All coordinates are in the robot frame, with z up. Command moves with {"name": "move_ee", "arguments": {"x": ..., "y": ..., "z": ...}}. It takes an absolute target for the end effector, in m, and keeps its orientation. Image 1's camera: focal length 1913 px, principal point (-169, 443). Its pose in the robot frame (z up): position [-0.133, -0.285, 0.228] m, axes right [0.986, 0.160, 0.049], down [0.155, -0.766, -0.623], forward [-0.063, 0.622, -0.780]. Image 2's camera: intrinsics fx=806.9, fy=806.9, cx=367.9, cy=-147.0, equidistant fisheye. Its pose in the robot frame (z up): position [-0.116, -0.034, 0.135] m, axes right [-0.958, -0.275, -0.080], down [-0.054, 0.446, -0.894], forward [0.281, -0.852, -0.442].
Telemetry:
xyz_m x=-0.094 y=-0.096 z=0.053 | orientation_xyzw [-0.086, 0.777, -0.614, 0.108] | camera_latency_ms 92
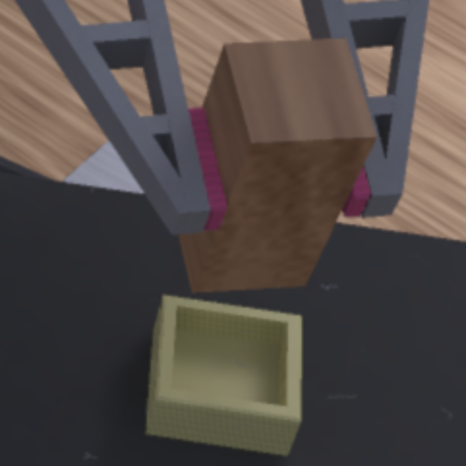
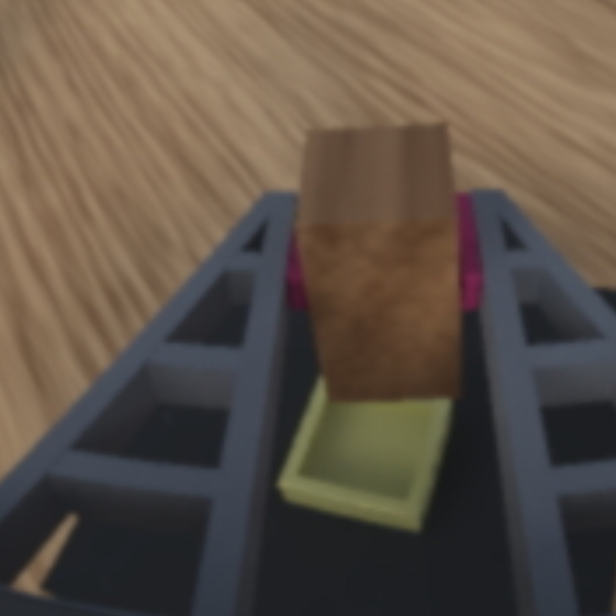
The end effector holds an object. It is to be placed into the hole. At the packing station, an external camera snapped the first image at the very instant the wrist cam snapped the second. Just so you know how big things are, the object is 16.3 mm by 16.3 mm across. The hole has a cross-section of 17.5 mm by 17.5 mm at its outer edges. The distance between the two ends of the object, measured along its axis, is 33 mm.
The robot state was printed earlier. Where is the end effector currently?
x=-0.094 y=-0.096 z=0.053
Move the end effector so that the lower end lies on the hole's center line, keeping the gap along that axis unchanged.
{"name": "move_ee", "arguments": {"x": -0.089, "y": -0.092, "z": 0.053}}
